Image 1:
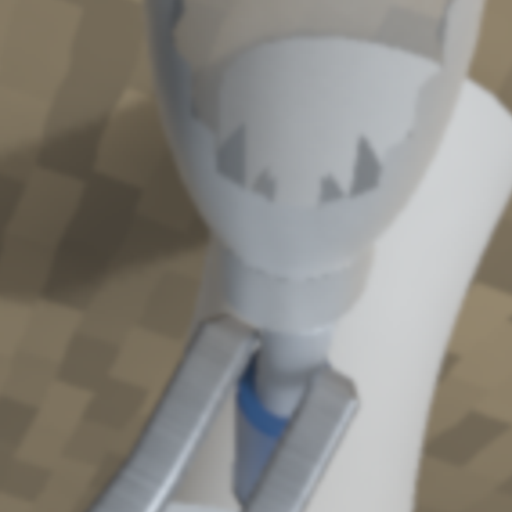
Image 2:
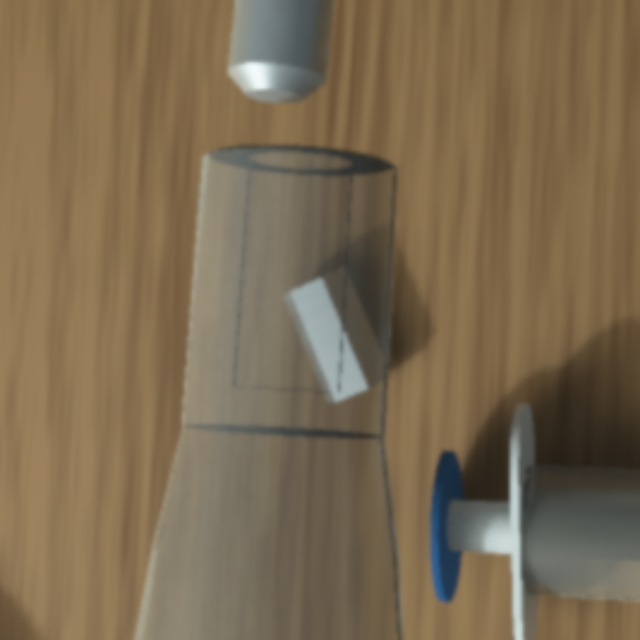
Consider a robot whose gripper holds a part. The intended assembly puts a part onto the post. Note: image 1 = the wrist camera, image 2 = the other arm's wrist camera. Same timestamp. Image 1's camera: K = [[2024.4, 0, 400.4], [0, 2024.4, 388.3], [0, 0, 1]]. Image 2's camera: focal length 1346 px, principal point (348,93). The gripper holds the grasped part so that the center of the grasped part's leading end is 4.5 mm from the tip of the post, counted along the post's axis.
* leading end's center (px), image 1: (292,255)
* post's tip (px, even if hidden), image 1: (304,292)
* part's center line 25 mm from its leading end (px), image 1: (298,175)
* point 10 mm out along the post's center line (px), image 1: (308,270)
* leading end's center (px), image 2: (300,161)
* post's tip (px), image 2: (275,96)
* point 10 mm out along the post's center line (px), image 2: (261,227)
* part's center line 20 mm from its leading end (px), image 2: (283,431)
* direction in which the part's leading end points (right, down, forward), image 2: [0.06, -0.98, 0.21]
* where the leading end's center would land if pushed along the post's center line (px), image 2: (306,103)
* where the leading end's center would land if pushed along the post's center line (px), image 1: (290,266)
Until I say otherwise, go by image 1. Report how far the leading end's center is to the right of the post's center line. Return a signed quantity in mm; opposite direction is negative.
-1.3
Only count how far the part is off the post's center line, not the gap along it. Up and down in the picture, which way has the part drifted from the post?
Up
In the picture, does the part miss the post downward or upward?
It misses upward in the picture.
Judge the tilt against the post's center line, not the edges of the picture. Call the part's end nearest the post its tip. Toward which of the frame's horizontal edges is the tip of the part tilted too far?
Toward the bottom edge
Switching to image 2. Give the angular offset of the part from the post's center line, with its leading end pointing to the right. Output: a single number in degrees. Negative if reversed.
-2
